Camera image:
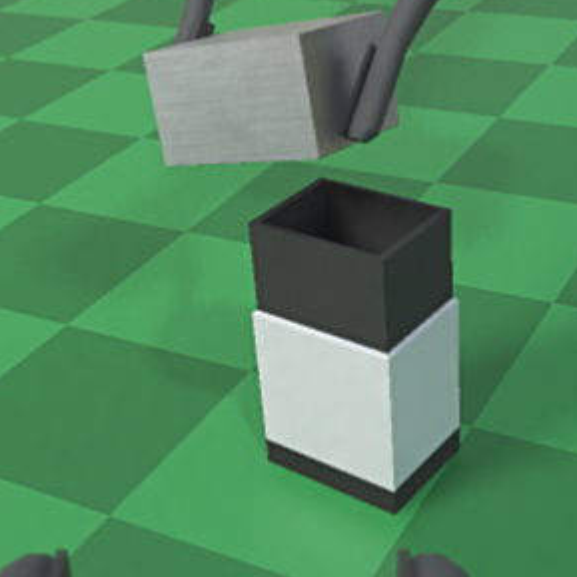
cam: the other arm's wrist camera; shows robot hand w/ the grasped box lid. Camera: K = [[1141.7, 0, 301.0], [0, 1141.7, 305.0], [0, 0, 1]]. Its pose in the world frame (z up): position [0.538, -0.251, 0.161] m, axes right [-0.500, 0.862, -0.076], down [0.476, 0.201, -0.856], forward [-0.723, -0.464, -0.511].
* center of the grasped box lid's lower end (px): (283, 146)
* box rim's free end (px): (349, 215)
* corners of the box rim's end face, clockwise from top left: (247, 222), (320, 176), (452, 208), (382, 261)
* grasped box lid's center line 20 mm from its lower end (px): (264, 39)
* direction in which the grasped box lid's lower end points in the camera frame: [0.17, 0.94, 0.29]
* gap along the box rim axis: 0.0166 m
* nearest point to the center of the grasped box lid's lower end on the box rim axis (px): (344, 137)
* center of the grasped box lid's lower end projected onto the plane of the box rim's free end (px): (290, 224)

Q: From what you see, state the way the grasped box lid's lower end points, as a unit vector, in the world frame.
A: [0.15, 0.20, -0.97]

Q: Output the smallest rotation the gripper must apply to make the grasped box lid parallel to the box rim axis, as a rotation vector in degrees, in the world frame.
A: [-12, 9, 0]

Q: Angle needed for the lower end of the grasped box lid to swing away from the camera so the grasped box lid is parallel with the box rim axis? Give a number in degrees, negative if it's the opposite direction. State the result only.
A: 14

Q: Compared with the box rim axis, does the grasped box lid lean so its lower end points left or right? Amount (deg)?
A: right, 5°

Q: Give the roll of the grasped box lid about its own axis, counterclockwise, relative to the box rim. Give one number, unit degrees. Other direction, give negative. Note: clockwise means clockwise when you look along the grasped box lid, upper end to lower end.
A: 4

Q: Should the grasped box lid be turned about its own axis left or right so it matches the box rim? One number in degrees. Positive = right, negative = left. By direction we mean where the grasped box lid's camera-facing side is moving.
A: -4

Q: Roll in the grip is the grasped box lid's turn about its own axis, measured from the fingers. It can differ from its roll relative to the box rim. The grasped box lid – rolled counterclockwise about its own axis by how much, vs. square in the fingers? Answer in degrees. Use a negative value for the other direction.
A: 3

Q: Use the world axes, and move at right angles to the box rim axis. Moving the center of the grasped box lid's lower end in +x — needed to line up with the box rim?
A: no
